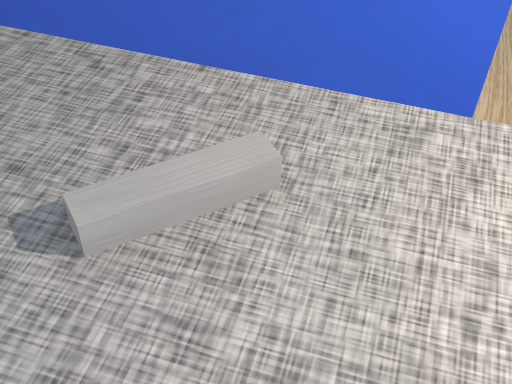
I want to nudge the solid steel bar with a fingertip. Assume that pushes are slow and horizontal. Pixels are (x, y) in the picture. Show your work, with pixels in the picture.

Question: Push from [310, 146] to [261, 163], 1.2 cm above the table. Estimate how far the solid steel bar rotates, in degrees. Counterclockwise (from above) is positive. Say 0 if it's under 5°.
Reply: Center of mass: [178, 190]
The line of the push goes through the center of mass.
That leaves almost no lever to turn it.
Answer: 0
